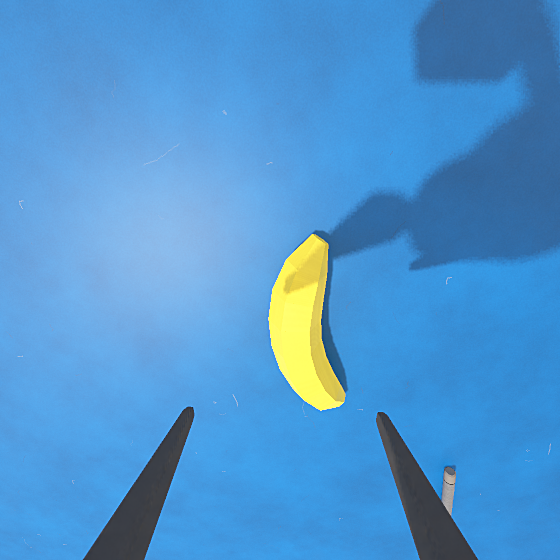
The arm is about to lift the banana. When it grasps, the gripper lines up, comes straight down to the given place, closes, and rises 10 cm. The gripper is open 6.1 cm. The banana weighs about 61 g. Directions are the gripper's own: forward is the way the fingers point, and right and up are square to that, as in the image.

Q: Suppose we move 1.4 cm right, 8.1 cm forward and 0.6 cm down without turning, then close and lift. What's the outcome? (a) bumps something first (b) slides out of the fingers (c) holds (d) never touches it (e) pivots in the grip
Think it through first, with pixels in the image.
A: Open fingertips: [258, 311] and [358, 313]
Their height above the table: 1.0 cm
Way in: clear.
The fingers overlap it by 1.8 cm from their tips.
Width at the pads: 3.1 cm
Once gripped, the pads press on it head-on.
Weight: about 61 g
Center of mass: [304, 340], 1.7 cm horizontally from the middle of where it's gripped
The pads can hold that.
Answer: c
